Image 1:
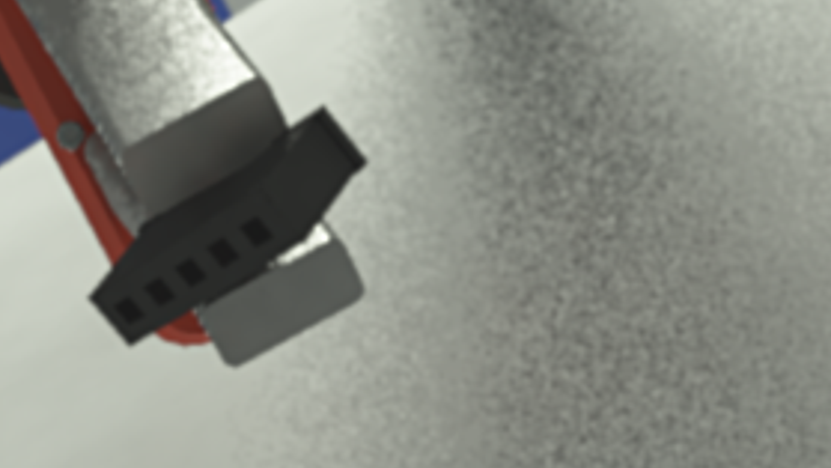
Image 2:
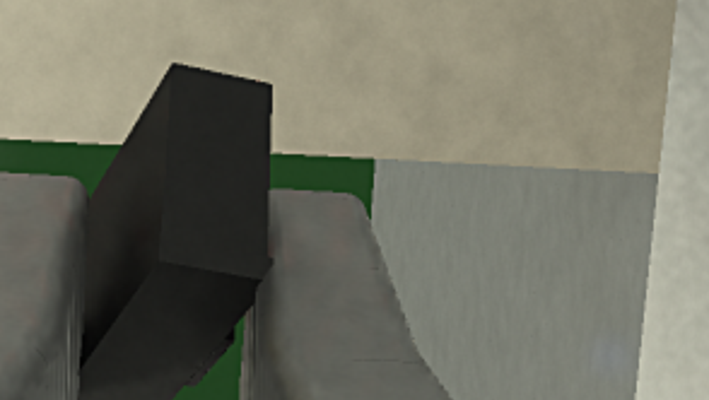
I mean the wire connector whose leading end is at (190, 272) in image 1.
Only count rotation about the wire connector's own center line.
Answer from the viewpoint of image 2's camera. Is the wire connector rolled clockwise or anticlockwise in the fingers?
Clockwise
